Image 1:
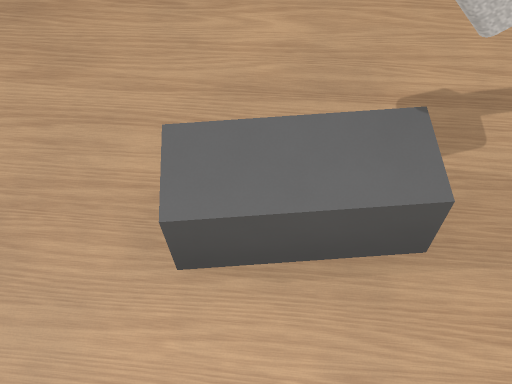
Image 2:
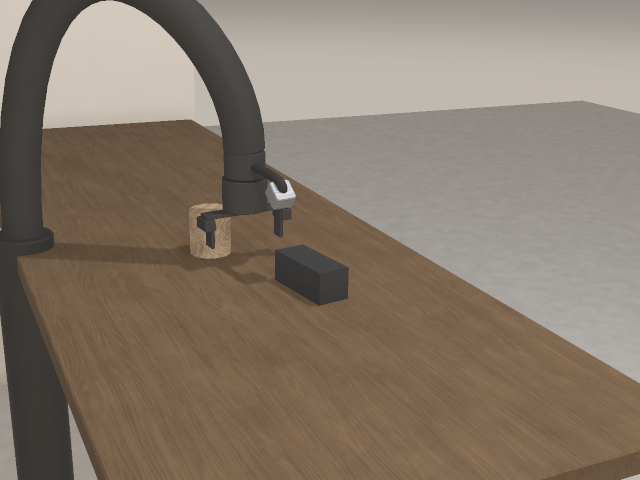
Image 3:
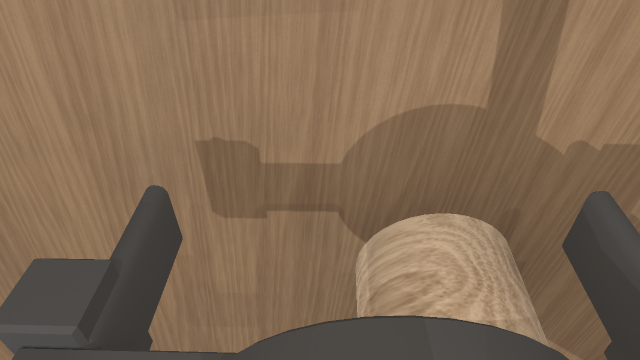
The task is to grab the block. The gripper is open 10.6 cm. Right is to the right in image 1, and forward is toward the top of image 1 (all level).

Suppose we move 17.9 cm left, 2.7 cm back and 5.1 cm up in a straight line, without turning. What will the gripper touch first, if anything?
Nothing
